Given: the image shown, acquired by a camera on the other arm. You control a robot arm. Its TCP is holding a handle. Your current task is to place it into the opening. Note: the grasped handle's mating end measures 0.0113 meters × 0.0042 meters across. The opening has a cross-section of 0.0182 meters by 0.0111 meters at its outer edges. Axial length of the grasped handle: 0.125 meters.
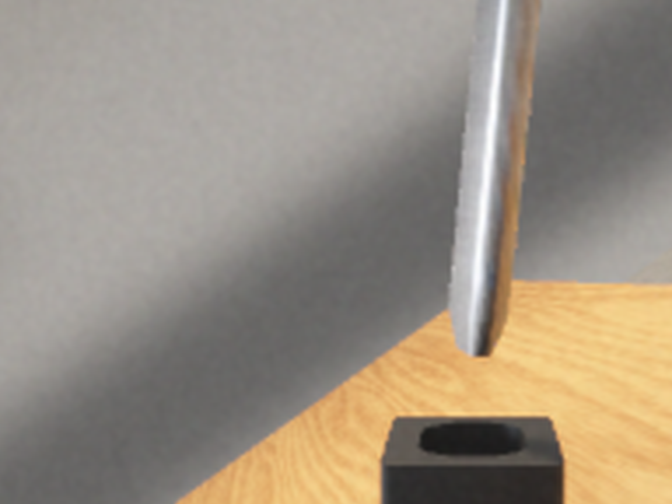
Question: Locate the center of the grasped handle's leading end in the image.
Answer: x=473, y=351
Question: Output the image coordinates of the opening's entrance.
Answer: x=472, y=438
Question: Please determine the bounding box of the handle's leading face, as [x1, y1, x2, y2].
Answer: [456, 346, 491, 357]
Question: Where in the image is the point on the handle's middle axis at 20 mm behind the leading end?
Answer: x=492, y=161
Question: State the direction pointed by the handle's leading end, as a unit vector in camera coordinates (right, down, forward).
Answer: [-0.10, 0.96, 0.28]
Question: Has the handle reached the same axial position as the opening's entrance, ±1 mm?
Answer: no
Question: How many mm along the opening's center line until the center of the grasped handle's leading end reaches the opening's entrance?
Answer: 8.4 mm
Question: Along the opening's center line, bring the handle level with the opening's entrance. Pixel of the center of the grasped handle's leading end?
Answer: x=473, y=428
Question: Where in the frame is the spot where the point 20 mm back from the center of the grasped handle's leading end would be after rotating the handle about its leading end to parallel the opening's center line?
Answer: x=473, y=160
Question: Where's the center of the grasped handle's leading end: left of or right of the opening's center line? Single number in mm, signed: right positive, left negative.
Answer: 0.1
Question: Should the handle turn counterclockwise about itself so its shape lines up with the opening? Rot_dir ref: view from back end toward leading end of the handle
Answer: no
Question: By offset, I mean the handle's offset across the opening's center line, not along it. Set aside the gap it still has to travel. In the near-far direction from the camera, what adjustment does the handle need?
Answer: Move it nearer the camera.
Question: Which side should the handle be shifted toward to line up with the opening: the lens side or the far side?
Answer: the lens side
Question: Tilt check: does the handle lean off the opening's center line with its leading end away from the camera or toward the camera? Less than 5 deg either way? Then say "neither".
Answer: neither
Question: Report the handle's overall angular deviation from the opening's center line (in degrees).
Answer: 6
